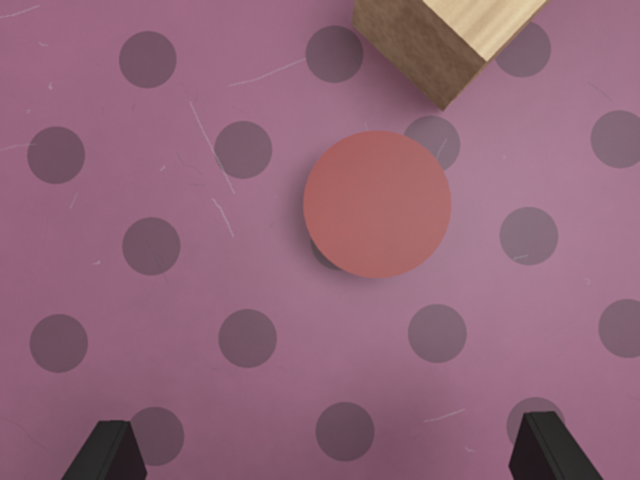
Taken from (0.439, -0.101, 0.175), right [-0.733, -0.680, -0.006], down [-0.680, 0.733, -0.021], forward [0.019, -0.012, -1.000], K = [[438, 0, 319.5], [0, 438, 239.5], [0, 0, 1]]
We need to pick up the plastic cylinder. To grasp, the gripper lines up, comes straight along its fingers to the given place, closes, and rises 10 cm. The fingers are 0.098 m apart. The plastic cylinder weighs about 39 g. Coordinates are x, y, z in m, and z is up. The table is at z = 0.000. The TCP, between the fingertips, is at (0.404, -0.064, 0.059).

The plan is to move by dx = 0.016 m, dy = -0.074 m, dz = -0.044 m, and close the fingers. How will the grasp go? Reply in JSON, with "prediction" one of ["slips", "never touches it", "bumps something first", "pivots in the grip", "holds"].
{"prediction": "holds"}
